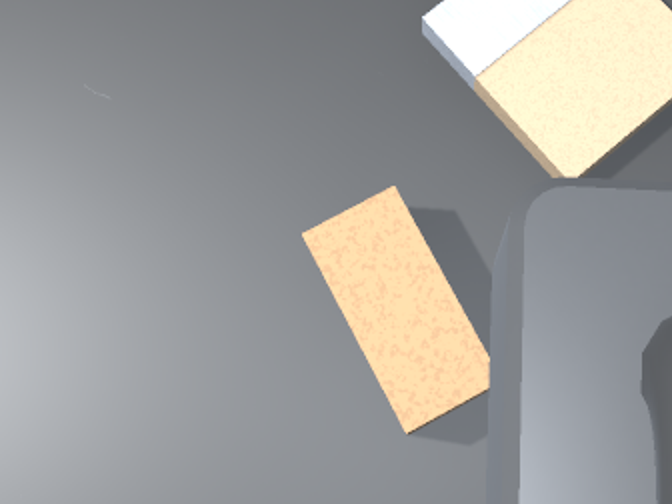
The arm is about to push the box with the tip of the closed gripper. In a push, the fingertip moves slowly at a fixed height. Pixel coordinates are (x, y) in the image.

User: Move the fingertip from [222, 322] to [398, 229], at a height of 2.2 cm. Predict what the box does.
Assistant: It slides, and turns clockwise by about 55° (seen from above).
